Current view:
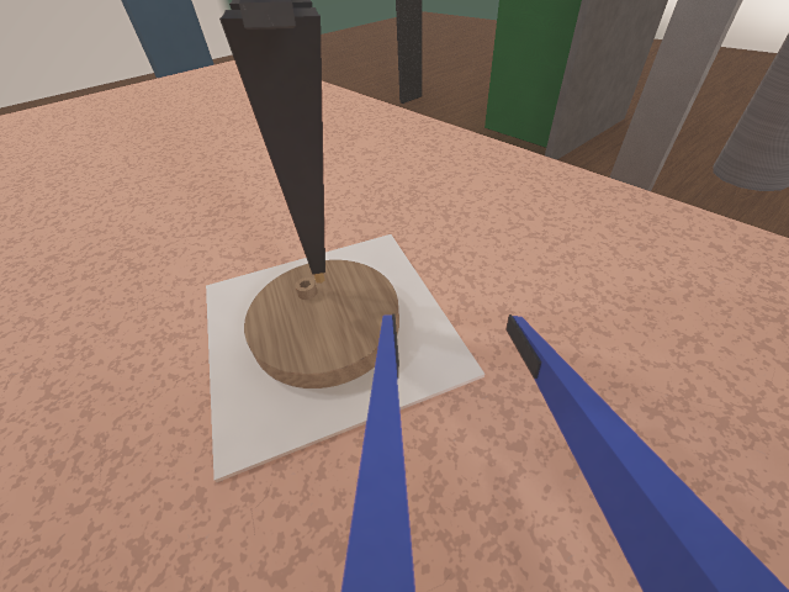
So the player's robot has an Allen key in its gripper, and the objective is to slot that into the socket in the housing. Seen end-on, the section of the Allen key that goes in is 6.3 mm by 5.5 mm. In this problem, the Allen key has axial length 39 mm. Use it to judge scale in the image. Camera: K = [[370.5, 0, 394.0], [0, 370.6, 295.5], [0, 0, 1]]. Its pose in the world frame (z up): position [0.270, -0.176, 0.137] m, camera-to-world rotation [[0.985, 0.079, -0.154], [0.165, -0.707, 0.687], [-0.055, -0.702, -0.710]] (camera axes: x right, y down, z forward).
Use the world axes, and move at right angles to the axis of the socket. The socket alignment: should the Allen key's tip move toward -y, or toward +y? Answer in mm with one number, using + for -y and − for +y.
3.1
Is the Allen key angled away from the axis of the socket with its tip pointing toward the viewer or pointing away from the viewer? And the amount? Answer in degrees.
Unclear from this view: probably between 21 deg toward and 16 deg away. A closer look or another angle would help.
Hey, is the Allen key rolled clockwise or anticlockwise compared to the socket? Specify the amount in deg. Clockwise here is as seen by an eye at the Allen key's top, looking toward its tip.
Can't tell exactly from this view: probably between 5 deg clockwise and 37 deg anticlockwise. I'd look again from closer, or from another side.
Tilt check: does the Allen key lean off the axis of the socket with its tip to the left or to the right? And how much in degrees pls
Can't tell exactly from this view: probably between 30 deg left and 6 deg right. I'd look again from closer, or from another side.
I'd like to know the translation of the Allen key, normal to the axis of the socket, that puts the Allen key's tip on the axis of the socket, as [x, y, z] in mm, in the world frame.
[-8.9, -3.1, 0.0]
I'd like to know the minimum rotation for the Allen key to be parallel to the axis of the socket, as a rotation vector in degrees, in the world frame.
[0, 0, 0]
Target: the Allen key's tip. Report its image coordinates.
[320, 280]
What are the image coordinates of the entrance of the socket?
[305, 284]
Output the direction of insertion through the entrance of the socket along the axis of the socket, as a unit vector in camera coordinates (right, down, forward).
[0.05, 0.70, 0.71]
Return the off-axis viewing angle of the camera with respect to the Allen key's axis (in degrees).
49 deg
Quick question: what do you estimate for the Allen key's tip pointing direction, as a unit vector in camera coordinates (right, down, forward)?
[0.06, 0.70, 0.71]
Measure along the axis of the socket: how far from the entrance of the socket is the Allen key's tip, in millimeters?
1.0 mm
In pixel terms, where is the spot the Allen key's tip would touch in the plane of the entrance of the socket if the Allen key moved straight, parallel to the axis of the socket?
[320, 281]
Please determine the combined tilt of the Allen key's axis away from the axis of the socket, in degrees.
0 deg
